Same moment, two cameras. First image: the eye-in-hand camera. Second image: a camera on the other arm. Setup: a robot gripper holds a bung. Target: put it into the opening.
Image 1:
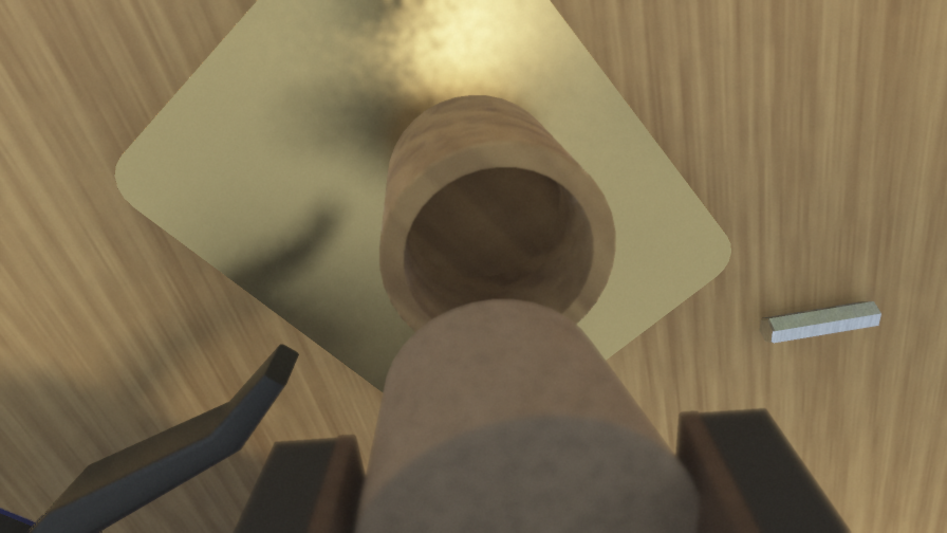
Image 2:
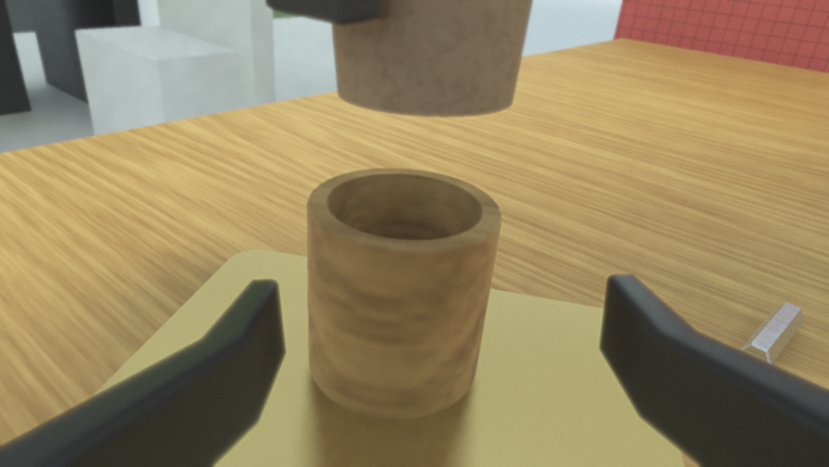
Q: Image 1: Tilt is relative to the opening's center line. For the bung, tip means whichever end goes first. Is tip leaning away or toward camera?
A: away
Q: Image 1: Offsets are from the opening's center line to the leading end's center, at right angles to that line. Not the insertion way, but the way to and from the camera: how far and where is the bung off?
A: 7.4 mm too far from the camera
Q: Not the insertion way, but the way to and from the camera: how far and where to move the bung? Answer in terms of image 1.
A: 7.4 mm closer to the camera
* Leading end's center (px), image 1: (495,398)
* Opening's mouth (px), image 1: (500,260)
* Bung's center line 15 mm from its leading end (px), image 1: (513,480)
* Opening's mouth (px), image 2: (405,203)
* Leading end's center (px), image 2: (425,95)
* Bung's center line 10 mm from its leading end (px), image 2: (428,34)
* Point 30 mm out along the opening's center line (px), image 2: (416,55)
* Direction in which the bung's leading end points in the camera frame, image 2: [-0.05, 0.90, 0.43]
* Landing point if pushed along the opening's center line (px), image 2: (413,223)
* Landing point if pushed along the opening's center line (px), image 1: (475,305)
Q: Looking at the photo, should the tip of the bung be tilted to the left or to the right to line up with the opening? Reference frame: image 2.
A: To the left.
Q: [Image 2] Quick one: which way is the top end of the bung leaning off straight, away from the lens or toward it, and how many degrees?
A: Away from the lens, 2°
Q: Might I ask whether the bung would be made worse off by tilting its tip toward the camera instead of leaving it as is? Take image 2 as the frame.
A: Yes
